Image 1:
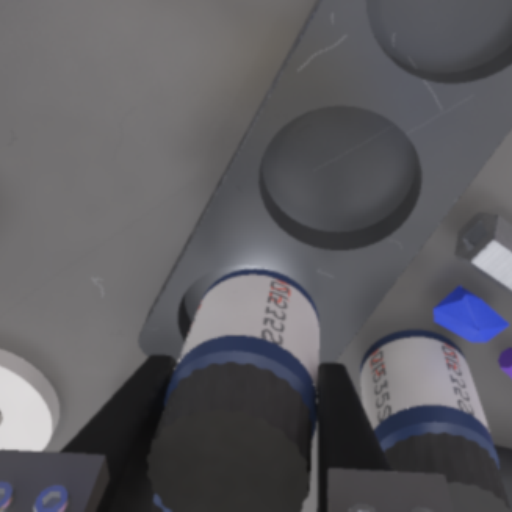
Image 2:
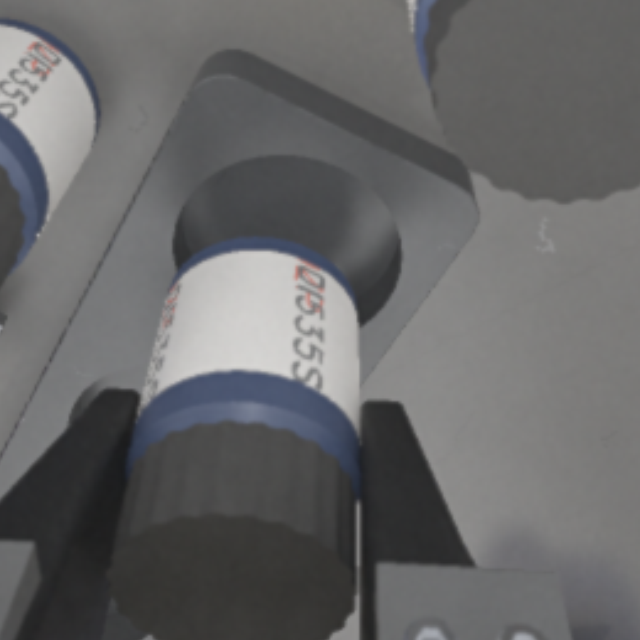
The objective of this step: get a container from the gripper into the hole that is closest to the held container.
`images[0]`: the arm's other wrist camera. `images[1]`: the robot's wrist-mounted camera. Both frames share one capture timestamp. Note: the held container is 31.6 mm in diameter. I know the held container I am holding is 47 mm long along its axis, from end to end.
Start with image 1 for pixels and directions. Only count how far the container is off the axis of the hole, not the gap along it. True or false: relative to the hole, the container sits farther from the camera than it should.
False

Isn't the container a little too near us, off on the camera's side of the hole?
Yes
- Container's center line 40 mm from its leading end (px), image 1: (234, 444)
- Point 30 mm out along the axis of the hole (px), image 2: (269, 388)
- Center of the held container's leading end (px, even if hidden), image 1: (259, 317)
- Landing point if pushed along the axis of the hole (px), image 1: (260, 306)
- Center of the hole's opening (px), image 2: (286, 255)
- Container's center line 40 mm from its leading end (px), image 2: (237, 534)
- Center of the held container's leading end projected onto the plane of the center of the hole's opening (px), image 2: (265, 285)
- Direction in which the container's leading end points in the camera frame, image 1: [0.09, -0.30, 0.95]
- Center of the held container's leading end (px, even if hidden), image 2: (262, 302)

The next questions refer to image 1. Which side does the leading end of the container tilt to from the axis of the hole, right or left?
Right

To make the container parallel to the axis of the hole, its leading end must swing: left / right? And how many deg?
Left, 2 degrees
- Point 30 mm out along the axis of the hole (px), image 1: (232, 418)

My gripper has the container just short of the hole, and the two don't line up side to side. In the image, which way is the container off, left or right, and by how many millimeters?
Right, 3 mm

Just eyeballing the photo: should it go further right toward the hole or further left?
It should go further left.

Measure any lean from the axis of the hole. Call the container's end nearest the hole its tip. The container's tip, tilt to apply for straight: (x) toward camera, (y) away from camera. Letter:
x

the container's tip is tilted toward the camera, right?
no
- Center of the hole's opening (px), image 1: (247, 324)
